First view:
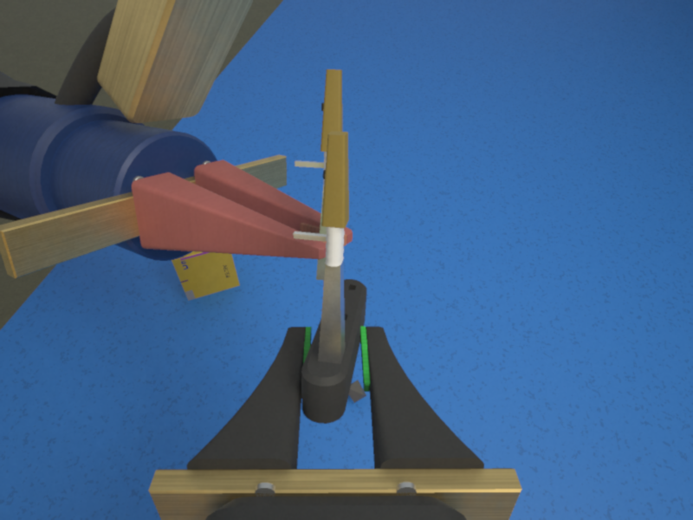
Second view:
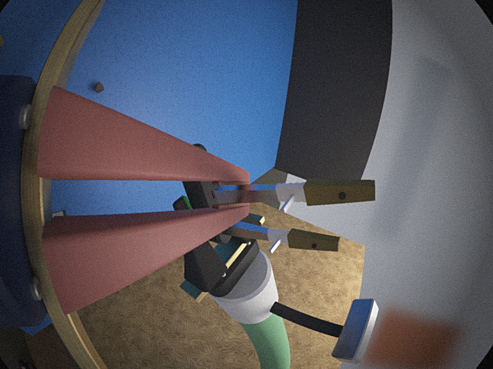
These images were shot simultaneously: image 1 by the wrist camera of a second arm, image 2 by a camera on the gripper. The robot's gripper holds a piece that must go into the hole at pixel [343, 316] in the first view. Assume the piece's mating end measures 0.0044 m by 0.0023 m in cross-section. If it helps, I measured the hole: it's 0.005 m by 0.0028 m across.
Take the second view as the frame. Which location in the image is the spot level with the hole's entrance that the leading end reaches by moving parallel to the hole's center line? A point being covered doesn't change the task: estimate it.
(203, 193)

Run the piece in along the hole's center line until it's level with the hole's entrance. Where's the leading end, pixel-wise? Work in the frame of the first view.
(326, 309)

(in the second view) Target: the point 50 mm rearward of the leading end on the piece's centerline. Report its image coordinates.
(311, 192)

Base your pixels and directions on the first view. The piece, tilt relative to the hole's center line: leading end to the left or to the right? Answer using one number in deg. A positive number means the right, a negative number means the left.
-1

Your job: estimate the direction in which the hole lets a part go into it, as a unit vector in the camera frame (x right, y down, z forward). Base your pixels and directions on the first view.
[-0.03, 0.91, 0.41]

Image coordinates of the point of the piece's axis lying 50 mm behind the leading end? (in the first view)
(331, 146)

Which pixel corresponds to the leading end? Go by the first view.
(327, 287)

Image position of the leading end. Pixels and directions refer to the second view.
(214, 193)

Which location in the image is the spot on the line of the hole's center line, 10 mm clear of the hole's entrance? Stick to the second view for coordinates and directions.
(226, 194)

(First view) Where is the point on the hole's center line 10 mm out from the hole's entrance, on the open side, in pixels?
(344, 292)

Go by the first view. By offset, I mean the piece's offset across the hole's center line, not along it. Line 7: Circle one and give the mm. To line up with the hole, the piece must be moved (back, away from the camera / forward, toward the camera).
Forward, toward the camera, 4.6 mm

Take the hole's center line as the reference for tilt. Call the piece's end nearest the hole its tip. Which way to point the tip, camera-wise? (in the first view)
Away from the camera.

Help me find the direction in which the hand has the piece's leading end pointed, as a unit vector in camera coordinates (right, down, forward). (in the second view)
[-0.76, 0.04, 0.65]

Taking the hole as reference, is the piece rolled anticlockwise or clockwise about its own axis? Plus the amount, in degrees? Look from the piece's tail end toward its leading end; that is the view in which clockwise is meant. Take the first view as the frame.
Hard to tell from this view: somewhere between 13° clockwise and 21° anticlockwise. I'd look again from closer, or from another side.

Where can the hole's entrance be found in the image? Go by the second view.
(214, 194)

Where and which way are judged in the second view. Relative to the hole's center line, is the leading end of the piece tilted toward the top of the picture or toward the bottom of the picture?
down
